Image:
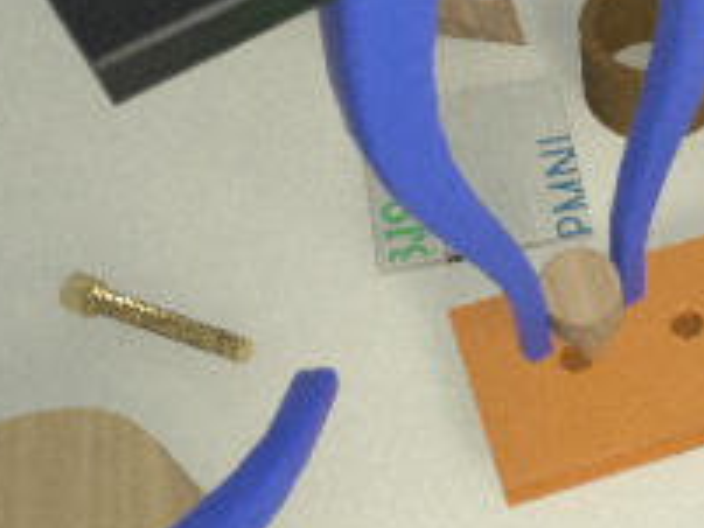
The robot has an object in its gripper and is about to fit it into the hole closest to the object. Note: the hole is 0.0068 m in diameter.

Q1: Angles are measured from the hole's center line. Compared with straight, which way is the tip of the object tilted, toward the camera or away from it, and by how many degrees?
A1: Away from the camera, 10°

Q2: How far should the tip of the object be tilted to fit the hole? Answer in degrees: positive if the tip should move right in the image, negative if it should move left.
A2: -3°

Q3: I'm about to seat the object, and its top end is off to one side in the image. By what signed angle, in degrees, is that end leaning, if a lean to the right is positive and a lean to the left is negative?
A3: -3°

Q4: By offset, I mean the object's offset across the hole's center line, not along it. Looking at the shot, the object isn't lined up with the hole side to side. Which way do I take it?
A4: Left

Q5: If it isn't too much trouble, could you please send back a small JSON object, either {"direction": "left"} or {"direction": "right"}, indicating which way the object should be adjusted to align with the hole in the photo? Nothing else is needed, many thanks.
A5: {"direction": "left"}
